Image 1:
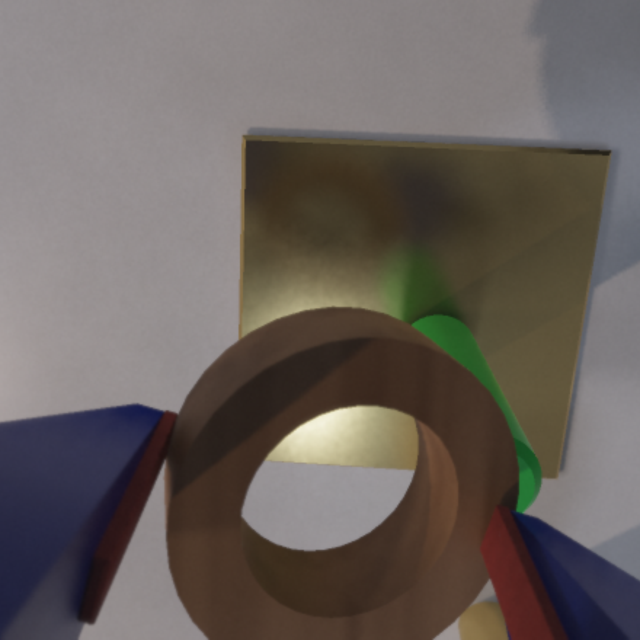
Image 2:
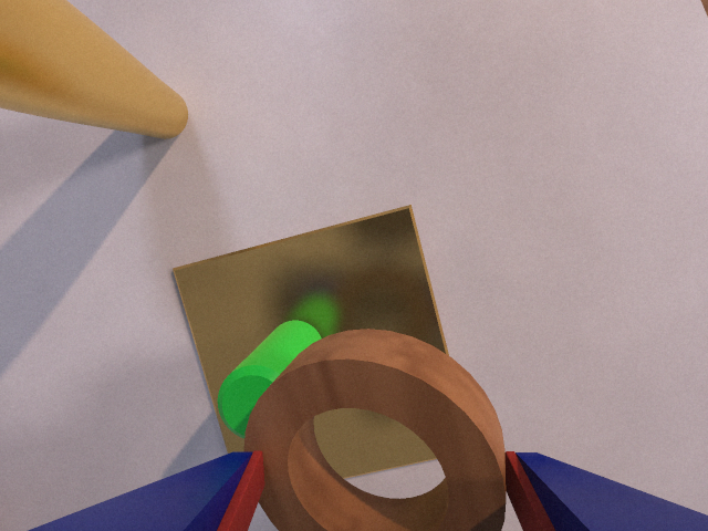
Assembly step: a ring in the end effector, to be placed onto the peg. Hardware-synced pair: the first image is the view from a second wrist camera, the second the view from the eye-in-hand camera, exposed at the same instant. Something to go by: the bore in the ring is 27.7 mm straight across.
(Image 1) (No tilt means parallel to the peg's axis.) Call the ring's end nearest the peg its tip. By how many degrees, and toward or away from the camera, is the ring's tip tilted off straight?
2 degrees, away from the camera.
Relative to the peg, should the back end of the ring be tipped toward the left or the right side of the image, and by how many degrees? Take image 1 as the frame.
Toward the left side, 16 degrees
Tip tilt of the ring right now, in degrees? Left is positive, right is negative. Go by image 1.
+16°
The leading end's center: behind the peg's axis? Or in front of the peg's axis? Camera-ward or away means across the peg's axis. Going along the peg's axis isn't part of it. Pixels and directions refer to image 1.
In front
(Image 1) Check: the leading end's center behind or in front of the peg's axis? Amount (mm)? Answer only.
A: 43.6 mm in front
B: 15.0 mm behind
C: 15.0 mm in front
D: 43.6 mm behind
C
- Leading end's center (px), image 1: [326, 459]
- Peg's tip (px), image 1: [489, 487]
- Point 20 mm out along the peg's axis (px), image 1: [531, 599]
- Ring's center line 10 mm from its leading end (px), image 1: [348, 503]
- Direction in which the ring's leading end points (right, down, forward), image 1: [-0.22, -0.14, 0.97]
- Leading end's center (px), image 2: [381, 437]
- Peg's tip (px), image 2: [254, 406]
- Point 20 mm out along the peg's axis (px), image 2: [219, 456]
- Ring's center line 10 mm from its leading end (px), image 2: [367, 473]
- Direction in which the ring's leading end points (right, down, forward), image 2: [0.29, -0.27, 0.92]
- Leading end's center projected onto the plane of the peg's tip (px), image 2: [381, 419]
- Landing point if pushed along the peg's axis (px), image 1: [326, 427]
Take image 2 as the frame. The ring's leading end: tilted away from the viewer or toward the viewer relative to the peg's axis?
Toward
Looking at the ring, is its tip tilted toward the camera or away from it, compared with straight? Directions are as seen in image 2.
toward
